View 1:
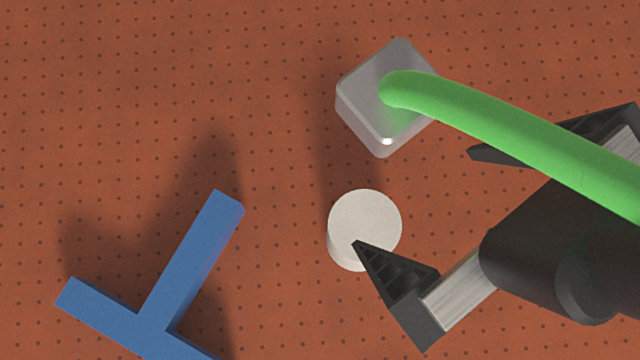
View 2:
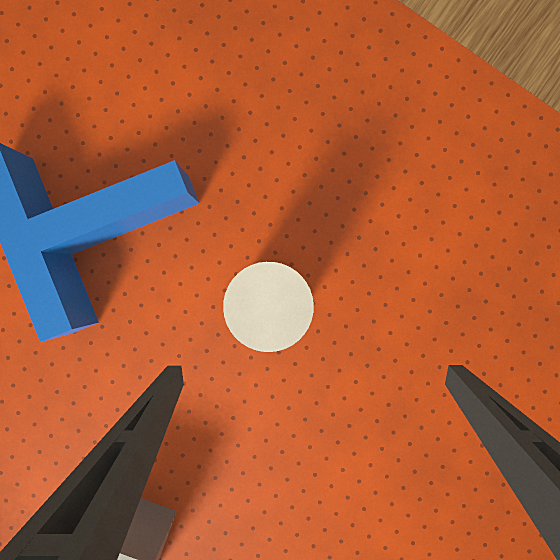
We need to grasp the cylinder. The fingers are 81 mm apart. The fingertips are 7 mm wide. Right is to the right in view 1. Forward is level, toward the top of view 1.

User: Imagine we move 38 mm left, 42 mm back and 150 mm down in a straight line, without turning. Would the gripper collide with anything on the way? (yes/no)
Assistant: yes
